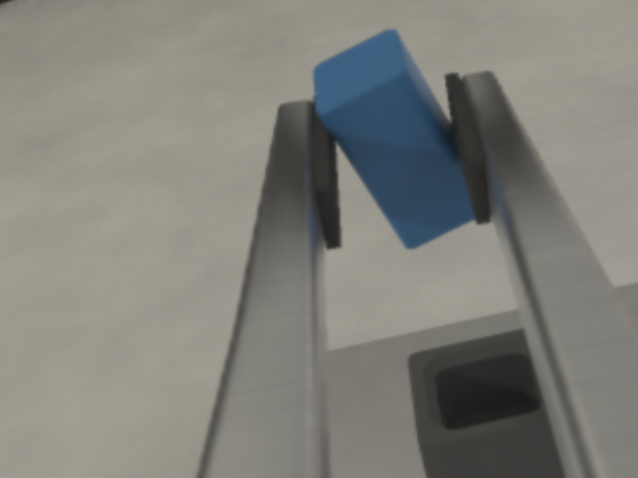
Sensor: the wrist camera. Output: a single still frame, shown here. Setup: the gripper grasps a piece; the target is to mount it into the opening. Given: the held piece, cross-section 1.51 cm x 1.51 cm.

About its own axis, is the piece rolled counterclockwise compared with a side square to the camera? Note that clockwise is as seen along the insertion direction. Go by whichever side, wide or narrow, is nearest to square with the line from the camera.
No
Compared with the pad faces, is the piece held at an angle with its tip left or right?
Right
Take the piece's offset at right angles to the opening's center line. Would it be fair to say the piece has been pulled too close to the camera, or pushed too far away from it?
pulled
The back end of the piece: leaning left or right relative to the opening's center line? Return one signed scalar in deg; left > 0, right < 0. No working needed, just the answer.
+16
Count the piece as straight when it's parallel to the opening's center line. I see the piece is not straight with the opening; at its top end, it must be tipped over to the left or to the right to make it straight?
It must be tipped to the right.
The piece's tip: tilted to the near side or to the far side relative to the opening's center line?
Far side
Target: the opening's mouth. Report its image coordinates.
(485, 382)
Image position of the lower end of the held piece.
(441, 205)
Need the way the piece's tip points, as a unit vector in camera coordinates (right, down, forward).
[0.43, 0.78, 0.46]
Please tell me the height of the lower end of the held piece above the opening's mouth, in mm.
37.6
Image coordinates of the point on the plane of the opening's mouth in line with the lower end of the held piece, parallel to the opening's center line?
(480, 392)
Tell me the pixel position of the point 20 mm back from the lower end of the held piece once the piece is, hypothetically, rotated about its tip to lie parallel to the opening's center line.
(418, 97)
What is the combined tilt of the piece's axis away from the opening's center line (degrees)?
18
